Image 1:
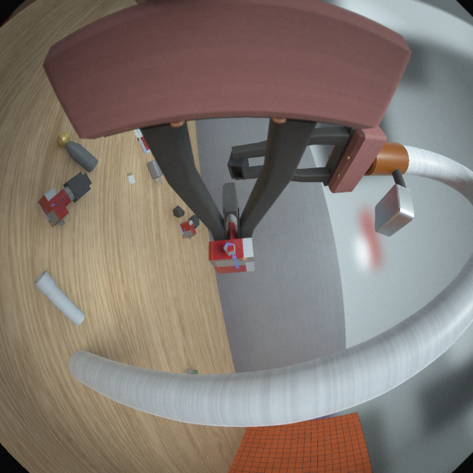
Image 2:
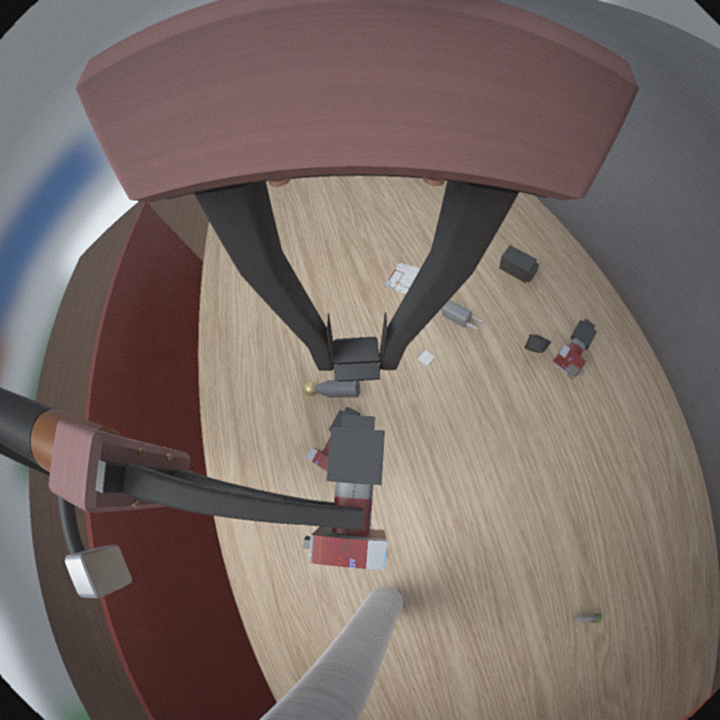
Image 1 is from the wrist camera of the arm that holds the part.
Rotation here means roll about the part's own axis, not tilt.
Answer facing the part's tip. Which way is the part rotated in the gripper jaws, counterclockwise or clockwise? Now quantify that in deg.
clockwise, 6°
